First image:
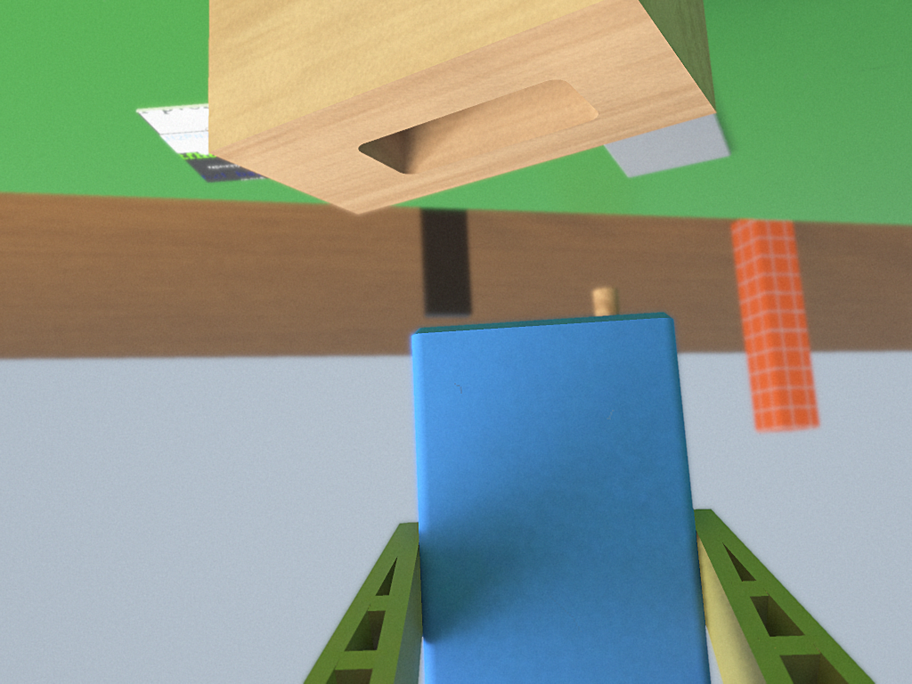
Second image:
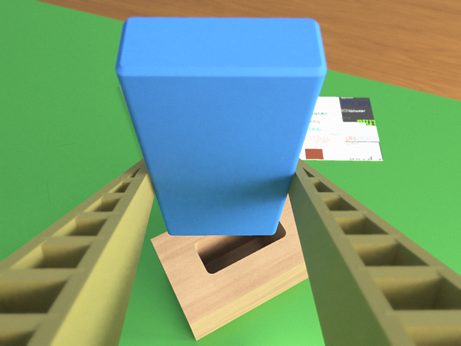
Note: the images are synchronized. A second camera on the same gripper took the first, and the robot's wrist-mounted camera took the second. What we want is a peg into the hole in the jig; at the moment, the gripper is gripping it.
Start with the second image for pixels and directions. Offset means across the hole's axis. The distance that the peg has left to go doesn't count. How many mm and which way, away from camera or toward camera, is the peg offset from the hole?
5.2 mm toward the camera.
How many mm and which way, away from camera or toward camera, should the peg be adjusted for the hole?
5.2 mm away from the camera.
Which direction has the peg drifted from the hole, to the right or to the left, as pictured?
It has drifted to the left.
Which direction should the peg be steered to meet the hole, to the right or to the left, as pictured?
It should be steered to the right.
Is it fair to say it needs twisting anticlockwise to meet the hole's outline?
Yes
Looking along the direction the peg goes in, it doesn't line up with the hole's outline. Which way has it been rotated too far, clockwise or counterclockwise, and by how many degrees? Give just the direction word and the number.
clockwise 28
